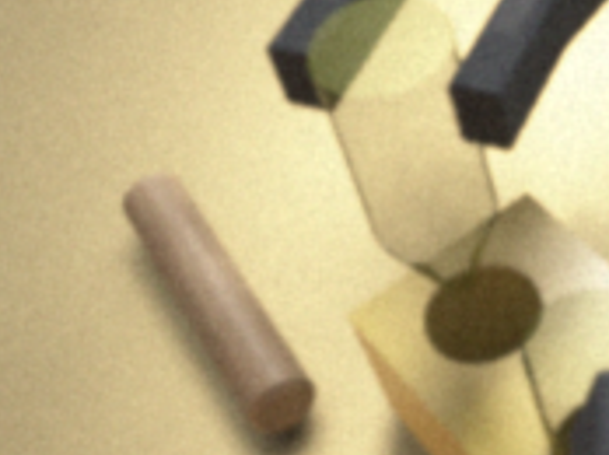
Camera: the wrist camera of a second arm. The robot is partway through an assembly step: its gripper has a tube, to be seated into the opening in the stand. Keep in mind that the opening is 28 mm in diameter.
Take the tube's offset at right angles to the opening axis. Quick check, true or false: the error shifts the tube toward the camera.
True
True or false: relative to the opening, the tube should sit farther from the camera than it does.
True
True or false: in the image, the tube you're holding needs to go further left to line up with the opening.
False
